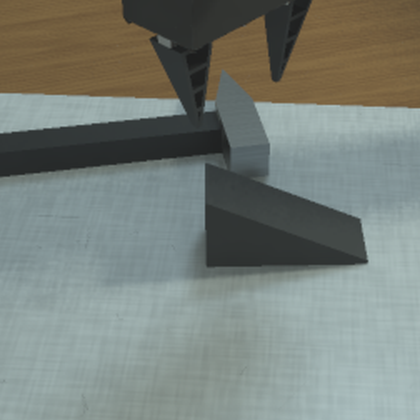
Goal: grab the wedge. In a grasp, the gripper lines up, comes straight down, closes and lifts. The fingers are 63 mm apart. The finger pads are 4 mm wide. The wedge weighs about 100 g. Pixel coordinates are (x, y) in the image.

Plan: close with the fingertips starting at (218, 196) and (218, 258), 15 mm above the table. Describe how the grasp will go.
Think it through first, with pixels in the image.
Way in: clear.
The fingers overlap it by 32 mm from their tips.
Width at the pads: 42 mm
Once gripped, the pads press on it head-on.
Weight: about 100 g
Center of mass: (262, 223), 27 mm horizontally from the middle of where it's gripped
The pads can hold that.
Answer: It's held firmly, and lifts cleanly.
